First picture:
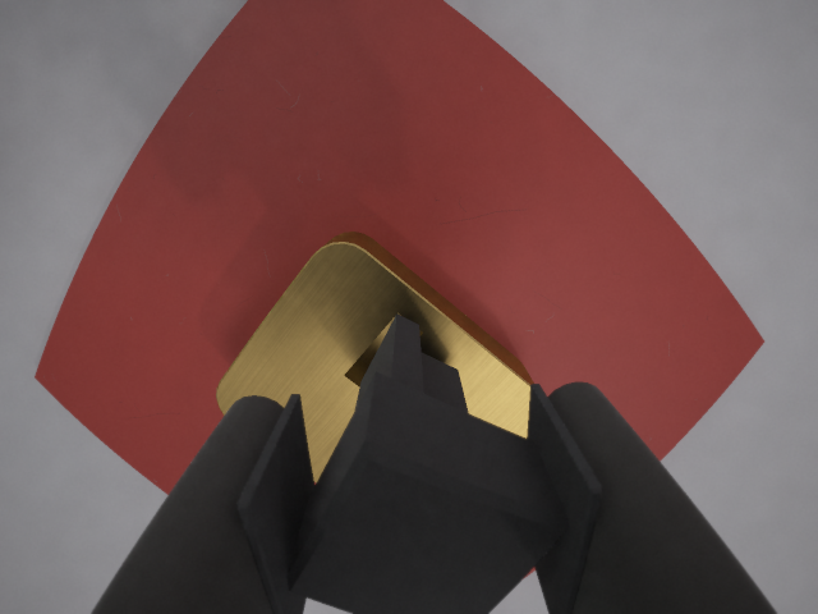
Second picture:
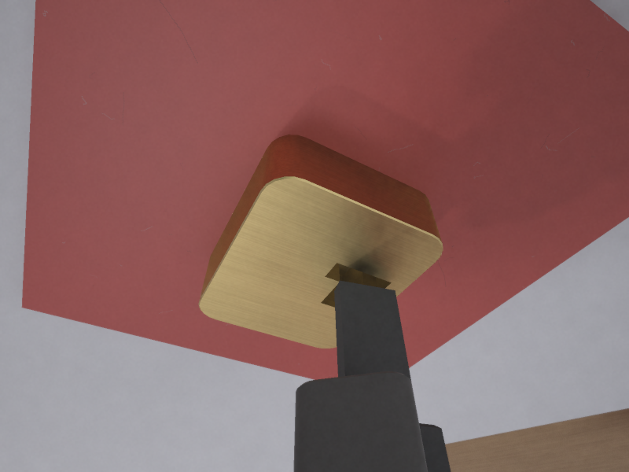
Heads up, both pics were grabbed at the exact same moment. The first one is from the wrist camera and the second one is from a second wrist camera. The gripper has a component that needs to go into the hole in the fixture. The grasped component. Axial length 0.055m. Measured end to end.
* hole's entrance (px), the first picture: [404, 371]
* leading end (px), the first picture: [414, 366]
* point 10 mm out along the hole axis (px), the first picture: [403, 391]
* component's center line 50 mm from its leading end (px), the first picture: [420, 540]
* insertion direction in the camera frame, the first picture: [0.00, -0.25, 0.97]
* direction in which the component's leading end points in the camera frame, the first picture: [0.00, -0.25, 0.97]
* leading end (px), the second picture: [357, 302]
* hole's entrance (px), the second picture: [347, 290]
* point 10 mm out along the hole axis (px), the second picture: [350, 319]
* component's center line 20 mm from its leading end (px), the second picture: [363, 365]
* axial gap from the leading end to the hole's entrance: 3 mm
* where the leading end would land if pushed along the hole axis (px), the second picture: [357, 294]
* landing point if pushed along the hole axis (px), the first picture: [414, 360]
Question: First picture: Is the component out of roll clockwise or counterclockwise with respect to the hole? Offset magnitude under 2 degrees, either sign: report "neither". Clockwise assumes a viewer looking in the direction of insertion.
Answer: counterclockwise
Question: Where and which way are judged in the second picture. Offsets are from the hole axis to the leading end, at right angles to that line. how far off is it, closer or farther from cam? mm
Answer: farther, 2 mm
